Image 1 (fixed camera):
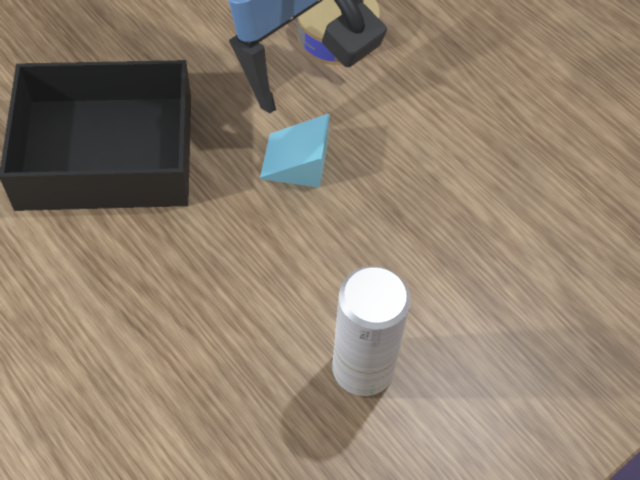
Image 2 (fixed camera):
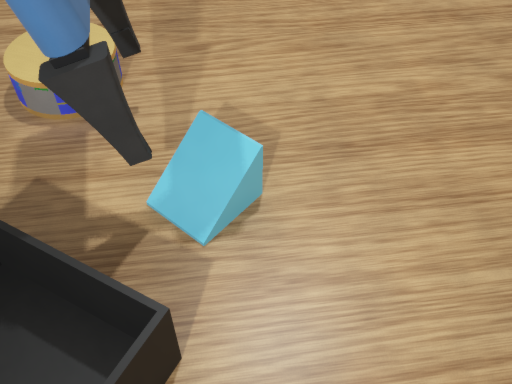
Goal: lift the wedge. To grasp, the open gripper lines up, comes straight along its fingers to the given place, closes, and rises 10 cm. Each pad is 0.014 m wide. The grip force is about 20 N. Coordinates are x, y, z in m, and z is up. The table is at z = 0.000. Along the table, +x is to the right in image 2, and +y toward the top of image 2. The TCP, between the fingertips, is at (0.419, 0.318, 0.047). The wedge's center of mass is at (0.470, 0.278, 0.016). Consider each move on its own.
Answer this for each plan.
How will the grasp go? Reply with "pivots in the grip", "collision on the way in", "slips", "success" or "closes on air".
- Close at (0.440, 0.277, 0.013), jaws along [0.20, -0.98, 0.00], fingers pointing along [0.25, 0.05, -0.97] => slips
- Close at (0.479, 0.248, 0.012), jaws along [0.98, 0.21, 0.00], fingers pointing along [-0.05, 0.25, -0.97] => slips
